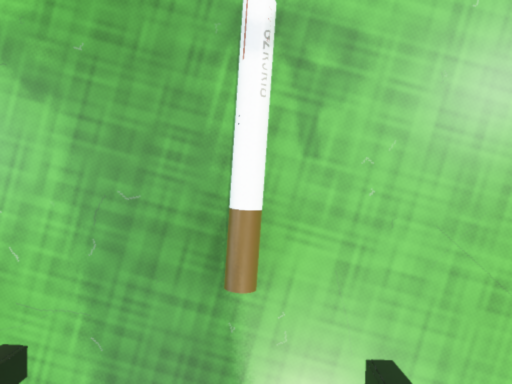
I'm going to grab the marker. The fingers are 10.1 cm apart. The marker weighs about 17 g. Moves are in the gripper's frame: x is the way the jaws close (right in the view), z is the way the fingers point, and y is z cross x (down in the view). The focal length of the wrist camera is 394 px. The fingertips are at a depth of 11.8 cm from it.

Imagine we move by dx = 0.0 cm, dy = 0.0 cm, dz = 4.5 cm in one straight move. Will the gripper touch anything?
No.

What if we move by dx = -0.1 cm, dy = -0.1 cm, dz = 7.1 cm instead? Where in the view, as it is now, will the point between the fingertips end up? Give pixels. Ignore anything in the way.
(219, 294)

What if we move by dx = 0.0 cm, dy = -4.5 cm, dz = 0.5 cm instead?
(201, 215)
